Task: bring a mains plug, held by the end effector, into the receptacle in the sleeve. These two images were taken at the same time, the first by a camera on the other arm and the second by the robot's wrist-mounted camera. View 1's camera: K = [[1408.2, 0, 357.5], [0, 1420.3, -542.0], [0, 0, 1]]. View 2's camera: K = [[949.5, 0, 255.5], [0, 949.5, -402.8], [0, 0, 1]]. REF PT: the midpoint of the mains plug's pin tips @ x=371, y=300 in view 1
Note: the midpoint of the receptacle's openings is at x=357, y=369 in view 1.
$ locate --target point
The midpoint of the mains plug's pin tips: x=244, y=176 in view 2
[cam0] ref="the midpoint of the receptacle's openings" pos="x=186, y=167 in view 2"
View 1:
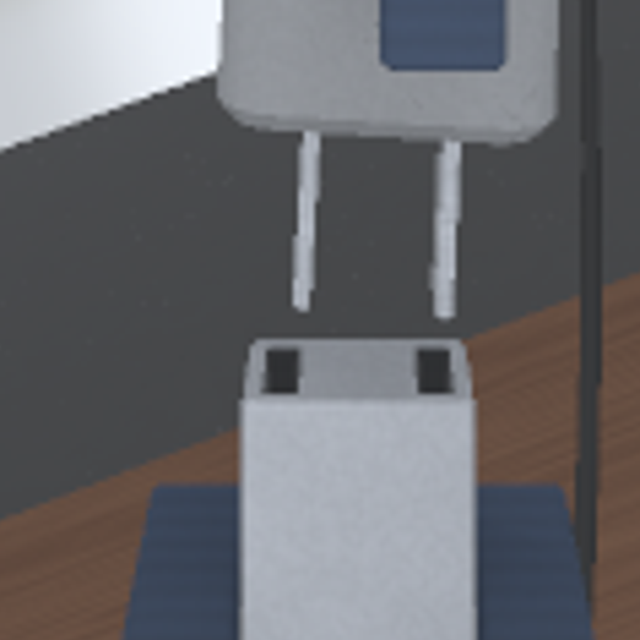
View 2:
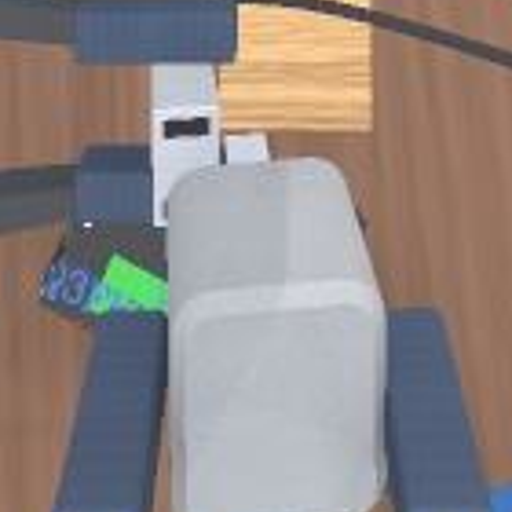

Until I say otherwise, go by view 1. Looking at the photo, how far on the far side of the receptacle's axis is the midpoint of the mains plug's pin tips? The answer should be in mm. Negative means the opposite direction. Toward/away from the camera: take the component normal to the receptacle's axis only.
9.3
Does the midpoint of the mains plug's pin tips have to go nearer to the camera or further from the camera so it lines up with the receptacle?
Nearer
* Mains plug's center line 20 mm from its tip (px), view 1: x=384, y=68
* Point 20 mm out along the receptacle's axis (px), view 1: x=357, y=116
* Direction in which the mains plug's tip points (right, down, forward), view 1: [-0.06, 0.99, -0.13]
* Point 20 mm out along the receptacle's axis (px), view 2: x=192, y=250
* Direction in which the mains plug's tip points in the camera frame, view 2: [-0.11, -0.04, 0.99]
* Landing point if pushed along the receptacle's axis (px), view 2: x=243, y=171
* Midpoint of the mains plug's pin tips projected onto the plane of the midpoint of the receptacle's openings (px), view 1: x=371, y=317
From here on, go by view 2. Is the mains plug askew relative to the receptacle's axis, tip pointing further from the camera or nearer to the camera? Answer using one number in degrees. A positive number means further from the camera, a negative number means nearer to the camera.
-3
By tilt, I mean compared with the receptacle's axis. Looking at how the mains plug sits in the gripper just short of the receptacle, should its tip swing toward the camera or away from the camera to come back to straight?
Its tip should swing 3° away from the camera.
